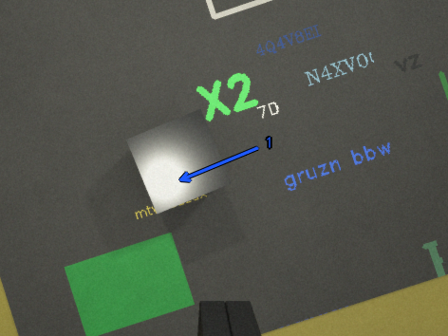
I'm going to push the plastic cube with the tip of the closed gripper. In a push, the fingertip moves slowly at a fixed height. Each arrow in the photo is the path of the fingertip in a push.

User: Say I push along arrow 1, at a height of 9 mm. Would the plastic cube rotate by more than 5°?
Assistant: Yes.
